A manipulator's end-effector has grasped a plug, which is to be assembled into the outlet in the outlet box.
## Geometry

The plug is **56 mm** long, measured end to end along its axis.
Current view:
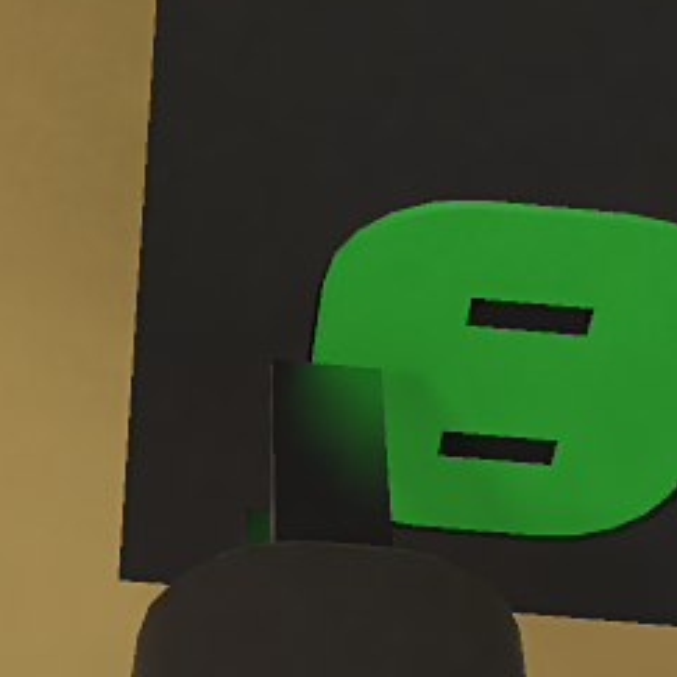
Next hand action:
Swing the plug's back end 3° left and 6° away from the camera, pivoting on its tip. Turn it 3° counterclockwise, as seen from its back end. Shift the plug 0.0123 m right and 0.0006 m away from the camera. Then push it straight in.
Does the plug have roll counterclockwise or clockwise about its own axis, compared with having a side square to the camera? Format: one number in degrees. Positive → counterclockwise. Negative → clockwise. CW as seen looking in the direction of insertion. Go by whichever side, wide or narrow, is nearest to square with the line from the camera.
-9
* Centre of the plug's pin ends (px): (309, 444)
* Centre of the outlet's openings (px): (513, 384)
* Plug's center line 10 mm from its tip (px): (313, 582)
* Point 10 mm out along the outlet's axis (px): (520, 524)
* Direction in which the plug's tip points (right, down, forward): [-0.03, -0.54, 0.84]
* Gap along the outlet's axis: 0.0050 m
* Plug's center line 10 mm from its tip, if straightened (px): (303, 593)
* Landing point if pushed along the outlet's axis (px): (312, 377)
